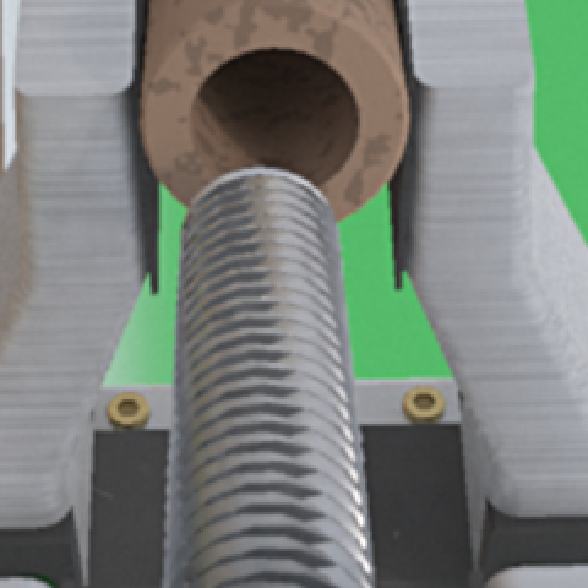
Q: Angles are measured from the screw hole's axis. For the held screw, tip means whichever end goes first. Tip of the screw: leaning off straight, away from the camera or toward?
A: Away
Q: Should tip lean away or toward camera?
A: toward
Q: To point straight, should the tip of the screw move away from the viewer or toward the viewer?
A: toward
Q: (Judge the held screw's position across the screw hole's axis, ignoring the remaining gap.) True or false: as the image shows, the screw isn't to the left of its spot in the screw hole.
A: False
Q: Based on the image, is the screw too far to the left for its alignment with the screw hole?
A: Yes
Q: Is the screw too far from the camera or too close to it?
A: Too far from the camera, by 6 mm.
